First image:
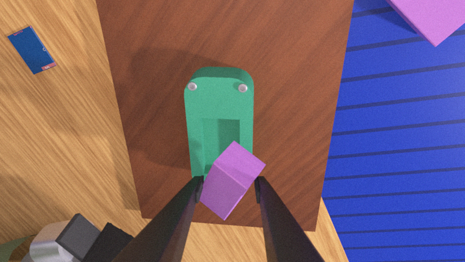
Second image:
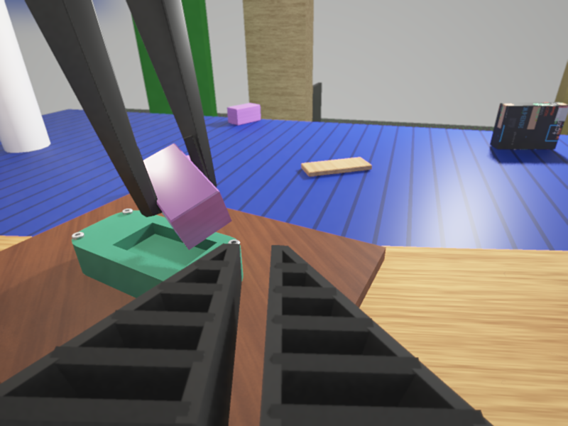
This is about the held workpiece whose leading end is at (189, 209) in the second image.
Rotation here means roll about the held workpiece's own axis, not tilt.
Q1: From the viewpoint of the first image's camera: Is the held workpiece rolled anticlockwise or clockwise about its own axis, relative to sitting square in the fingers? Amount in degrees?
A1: 22° clockwise
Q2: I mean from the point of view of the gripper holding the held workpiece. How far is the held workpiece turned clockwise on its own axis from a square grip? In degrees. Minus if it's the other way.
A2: 22
